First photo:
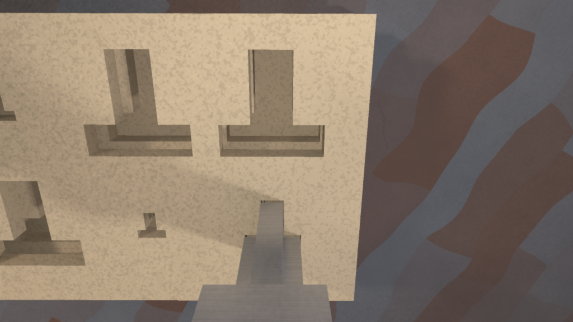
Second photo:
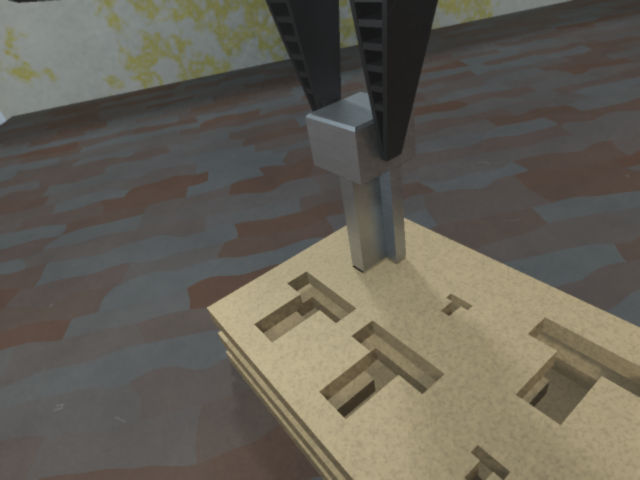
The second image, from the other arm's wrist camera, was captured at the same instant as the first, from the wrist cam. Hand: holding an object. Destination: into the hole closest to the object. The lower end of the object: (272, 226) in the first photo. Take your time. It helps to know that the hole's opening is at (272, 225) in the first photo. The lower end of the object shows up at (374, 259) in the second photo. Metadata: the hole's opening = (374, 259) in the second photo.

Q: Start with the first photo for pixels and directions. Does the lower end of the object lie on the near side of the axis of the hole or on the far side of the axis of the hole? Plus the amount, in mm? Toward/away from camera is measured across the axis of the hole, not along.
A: 0.0 mm
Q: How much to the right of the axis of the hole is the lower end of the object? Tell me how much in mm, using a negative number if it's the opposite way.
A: -0.2
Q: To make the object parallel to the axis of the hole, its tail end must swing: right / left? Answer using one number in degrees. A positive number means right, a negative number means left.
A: 0
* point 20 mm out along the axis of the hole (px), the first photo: (270, 260)
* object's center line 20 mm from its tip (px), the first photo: (270, 260)
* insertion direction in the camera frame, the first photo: [0.00, -0.36, 0.93]
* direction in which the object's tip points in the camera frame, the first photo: [0.00, -0.36, 0.93]
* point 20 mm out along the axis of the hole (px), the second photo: (370, 221)
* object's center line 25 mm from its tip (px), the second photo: (369, 210)
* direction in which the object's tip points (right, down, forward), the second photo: [0.16, 0.80, 0.57]
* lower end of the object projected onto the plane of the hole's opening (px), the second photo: (374, 259)
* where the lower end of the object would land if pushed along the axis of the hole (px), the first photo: (272, 225)
